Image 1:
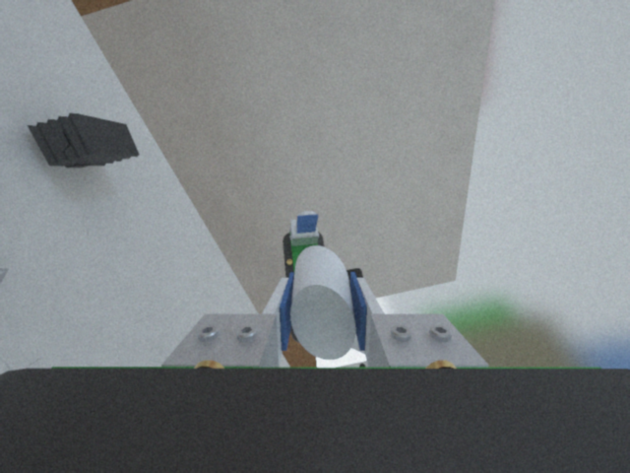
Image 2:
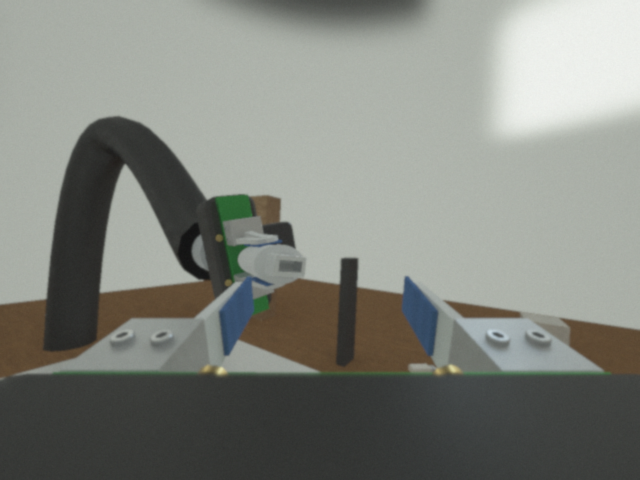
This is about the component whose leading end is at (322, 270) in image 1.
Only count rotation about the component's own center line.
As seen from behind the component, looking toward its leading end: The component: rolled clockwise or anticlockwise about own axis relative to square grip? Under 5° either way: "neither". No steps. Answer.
anticlockwise
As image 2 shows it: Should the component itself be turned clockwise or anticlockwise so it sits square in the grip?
anticlockwise
